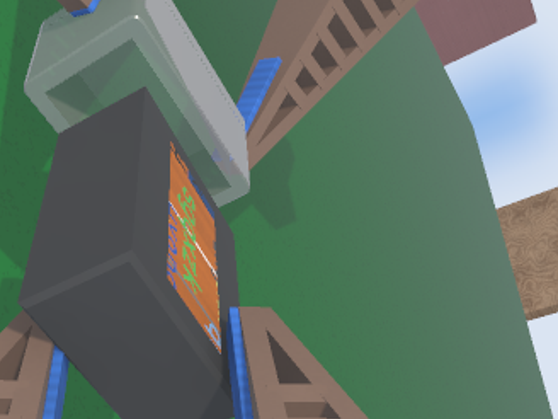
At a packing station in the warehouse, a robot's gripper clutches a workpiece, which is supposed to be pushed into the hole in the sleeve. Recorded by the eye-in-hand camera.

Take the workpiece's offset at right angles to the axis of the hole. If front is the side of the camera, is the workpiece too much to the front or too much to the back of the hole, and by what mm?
Too much to the back, 3 mm.

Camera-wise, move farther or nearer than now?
Nearer

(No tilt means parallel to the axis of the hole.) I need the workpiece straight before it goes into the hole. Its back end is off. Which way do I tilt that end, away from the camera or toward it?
Away from the camera.

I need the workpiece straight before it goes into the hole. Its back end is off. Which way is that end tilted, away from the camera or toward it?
Toward the camera.

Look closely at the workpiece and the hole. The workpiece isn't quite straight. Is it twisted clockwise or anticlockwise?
clockwise

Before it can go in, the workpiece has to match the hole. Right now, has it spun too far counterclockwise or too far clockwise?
clockwise

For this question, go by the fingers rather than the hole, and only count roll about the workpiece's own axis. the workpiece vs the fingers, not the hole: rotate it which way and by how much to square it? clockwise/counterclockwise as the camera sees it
clockwise, 31°

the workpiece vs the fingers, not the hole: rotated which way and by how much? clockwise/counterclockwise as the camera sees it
counterclockwise, 31°

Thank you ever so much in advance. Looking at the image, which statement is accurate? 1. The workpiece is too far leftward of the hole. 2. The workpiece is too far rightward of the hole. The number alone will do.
2

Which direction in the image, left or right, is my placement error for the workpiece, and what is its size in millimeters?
Right, 2 mm
